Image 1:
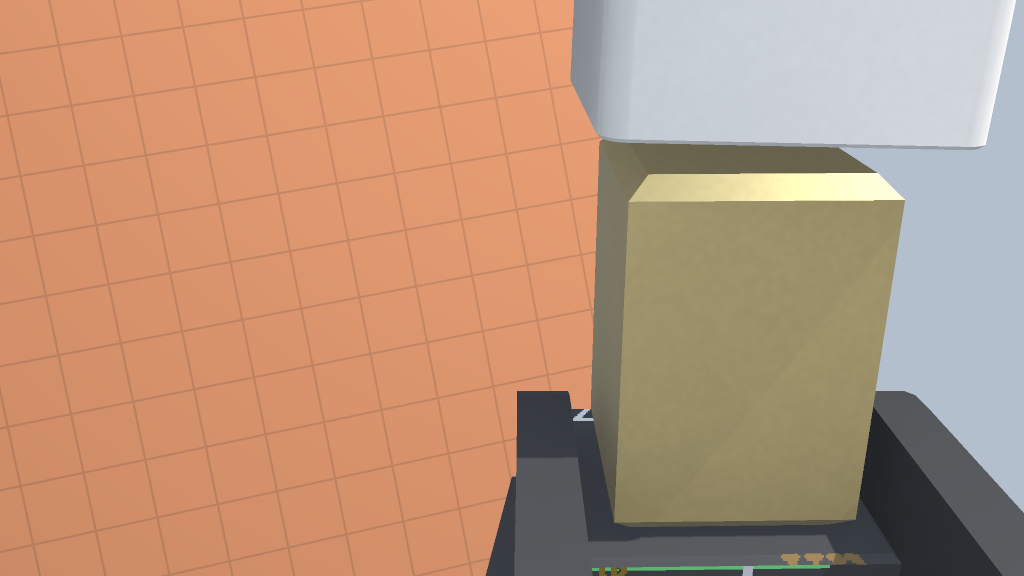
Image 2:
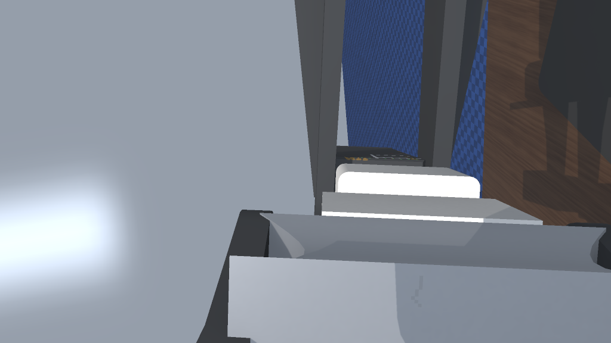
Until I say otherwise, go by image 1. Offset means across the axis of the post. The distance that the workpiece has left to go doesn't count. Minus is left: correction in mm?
-1 mm
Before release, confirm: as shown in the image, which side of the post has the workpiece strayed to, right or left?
Right
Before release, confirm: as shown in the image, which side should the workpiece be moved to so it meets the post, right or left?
Left
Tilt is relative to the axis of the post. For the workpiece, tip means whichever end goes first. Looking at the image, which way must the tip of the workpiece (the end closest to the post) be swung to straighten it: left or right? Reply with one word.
right
